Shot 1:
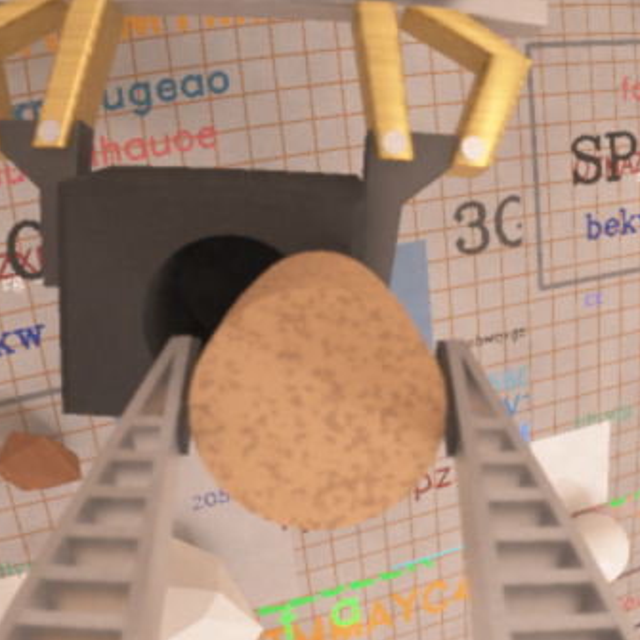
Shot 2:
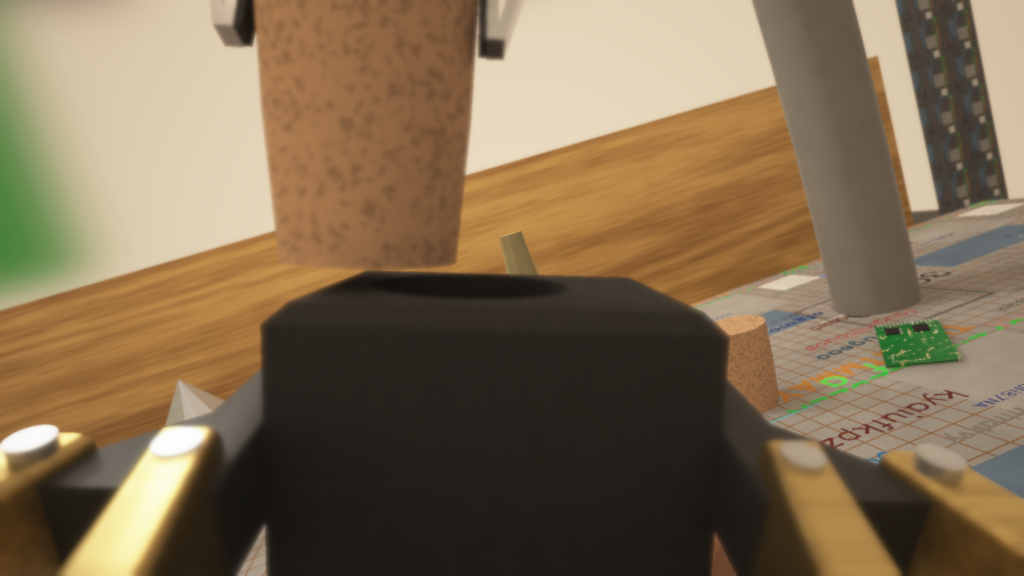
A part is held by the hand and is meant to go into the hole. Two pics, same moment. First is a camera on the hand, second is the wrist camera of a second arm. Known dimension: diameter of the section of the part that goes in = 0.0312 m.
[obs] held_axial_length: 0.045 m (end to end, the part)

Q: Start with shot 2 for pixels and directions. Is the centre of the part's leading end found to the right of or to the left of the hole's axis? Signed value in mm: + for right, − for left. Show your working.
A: Leading end at (370, 260), hole at (471, 284)
Gap along the axis ≈ 3.4 mm
Pushed straight in, it lands at (370, 282)
Its miss has a component of 100.6 px left
Scale that way ≈ 6.25 px/mm
Offset = 100.6 / 6.25 = 16.1 mm
Final answer: -16.1
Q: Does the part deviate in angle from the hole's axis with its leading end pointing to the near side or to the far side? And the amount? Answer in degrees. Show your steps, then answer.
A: Leading end at (370, 260)
30 mm back along its center line: (371, 66)
If it were straight, that would be at (371, 66)
The difference has a component of 0.0 px to the far side
At about 1.82 px/mm, that's 0.0 / 1.82 = 0.0 mm
Its rear end leans asin(0.0 / 30) = 0° that way
Final answer: 0 deg
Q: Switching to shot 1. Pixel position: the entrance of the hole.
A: (228, 321)
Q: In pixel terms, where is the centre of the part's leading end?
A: (318, 328)
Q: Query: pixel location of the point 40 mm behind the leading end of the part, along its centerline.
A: (317, 402)
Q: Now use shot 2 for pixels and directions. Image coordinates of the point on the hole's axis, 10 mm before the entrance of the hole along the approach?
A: (472, 222)
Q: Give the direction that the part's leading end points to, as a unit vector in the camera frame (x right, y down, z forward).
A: [-0.03, 0.99, 0.12]
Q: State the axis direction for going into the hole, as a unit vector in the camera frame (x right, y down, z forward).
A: [-0.03, 0.99, 0.12]
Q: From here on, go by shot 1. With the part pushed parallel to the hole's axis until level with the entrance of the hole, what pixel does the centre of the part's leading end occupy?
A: (318, 323)
